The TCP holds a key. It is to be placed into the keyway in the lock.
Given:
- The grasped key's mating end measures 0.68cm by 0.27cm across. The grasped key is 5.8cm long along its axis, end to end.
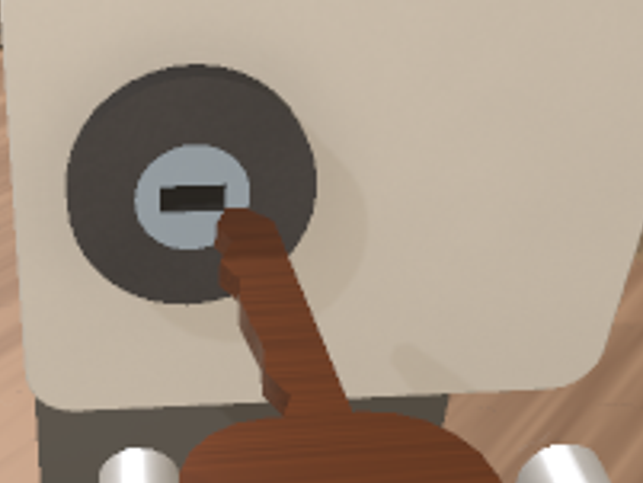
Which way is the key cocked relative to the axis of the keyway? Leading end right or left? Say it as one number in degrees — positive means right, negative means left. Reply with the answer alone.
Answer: -1
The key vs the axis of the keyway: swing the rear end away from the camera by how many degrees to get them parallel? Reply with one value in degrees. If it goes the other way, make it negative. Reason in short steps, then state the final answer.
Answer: If it were straight, the key would be seen about 30° from end-on
It's seen about 33° from end-on
Its rear end leans 33 - 30 = 3° away from the camera, so its leading end points toward the camera
Answer: -3
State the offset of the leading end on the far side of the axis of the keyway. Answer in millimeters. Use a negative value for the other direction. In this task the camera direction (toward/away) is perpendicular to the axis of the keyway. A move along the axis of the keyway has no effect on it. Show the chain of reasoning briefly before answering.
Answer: Leading end at [234, 219], keyway at [192, 198]
Gap along the axis ≈ 7.6 mm
Pushed straight in, it lands at [223, 186]
Its miss has a component of 2.7 px toward the camera
Scale that way ≈ 8.05 px/mm
Offset = 2.7 / 8.05 = 0.3 mm
Answer: -0.3
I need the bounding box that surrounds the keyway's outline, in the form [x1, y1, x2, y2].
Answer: [159, 184, 226, 212]
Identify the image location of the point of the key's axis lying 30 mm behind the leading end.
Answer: [300, 404]
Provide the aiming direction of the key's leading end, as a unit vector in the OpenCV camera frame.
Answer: [-0.11, -0.62, 0.78]
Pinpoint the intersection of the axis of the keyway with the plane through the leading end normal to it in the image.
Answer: [201, 232]
